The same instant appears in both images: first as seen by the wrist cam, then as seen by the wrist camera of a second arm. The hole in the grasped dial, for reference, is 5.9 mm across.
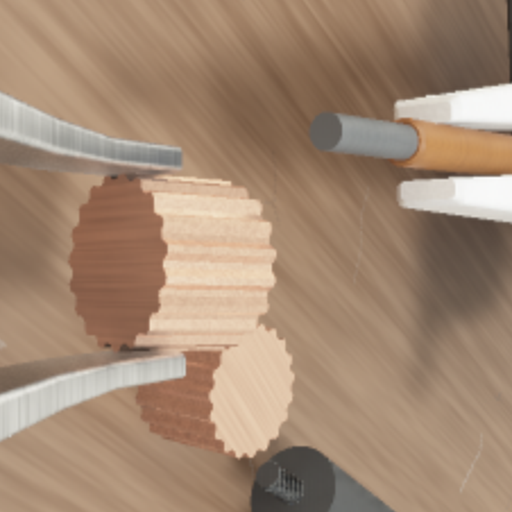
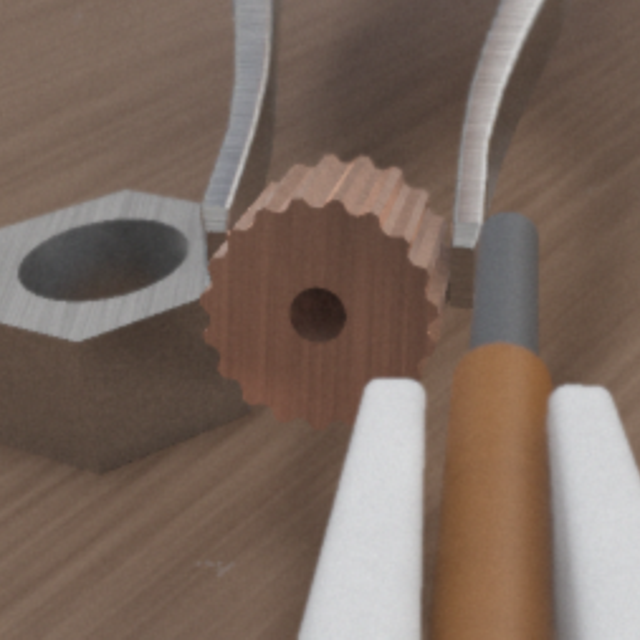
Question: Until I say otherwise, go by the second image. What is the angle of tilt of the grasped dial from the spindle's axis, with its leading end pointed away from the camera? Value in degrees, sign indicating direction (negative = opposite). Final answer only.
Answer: -13
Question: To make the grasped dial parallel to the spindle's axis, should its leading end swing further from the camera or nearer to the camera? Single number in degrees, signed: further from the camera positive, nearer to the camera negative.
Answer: +13
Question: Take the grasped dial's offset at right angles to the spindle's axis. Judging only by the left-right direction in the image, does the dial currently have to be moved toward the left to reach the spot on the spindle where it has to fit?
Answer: No
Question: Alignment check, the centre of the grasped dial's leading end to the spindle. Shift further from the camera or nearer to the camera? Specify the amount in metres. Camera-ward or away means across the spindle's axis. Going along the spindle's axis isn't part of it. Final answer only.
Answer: nearer, 0.0166 m
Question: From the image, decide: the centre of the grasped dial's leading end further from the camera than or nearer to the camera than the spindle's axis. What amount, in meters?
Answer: further, 0.0166 m
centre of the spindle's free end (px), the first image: [325, 131]
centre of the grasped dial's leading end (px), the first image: [220, 265]
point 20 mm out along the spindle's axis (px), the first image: [241, 119]
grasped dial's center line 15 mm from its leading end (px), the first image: [136, 262]
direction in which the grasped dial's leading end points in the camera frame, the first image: [0.81, 0.03, 0.59]
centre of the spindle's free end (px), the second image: [508, 238]
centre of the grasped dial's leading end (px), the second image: [317, 315]
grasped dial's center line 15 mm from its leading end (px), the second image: [341, 269]
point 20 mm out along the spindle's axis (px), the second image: [512, 142]
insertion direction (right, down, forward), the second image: [-0.11, 0.37, -0.92]
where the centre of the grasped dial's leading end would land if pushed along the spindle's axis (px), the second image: [307, 353]
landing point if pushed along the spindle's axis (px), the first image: [247, 264]
